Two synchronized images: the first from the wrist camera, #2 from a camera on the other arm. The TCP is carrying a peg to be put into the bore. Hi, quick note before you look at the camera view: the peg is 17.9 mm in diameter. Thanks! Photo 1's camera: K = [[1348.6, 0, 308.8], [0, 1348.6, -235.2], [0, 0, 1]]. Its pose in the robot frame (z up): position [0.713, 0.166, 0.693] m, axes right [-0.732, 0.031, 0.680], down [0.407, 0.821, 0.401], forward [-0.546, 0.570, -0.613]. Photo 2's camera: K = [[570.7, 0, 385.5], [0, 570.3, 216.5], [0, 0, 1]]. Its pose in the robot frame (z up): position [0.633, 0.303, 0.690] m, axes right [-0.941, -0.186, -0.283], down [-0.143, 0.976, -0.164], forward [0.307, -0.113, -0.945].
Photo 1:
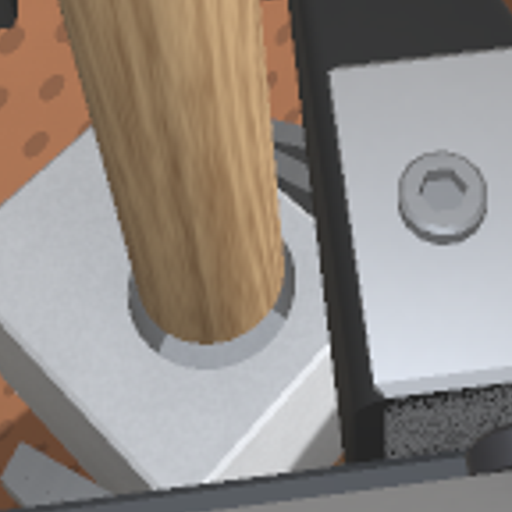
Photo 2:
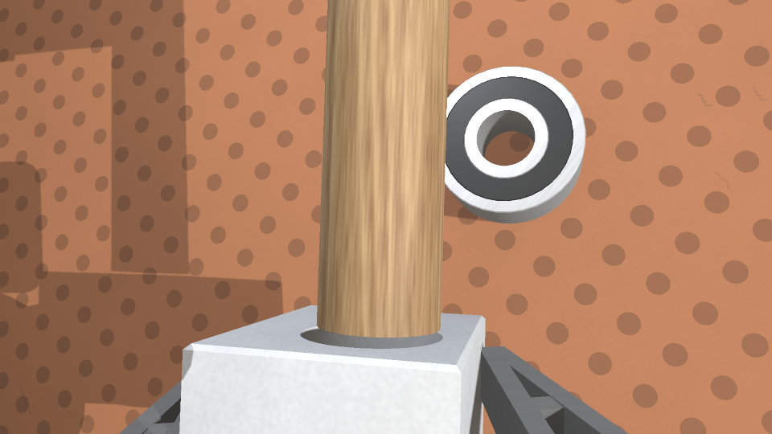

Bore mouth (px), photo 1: (211, 283)
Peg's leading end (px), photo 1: (210, 269)
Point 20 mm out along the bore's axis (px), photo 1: (195, 204)
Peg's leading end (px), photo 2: (378, 325)
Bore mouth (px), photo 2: (371, 334)
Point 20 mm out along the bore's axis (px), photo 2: (375, 196)
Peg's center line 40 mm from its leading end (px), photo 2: (387, 53)
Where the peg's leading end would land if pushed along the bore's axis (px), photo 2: (378, 333)
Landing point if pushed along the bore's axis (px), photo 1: (211, 273)
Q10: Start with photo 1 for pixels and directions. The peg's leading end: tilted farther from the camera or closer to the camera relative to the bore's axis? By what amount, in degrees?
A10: 0 deg
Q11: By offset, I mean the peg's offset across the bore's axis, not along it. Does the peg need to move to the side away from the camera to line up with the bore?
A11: No
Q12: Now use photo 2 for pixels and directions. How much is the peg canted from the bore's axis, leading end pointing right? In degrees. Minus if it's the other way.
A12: 0
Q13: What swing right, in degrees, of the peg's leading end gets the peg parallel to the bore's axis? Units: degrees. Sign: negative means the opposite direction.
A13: 0
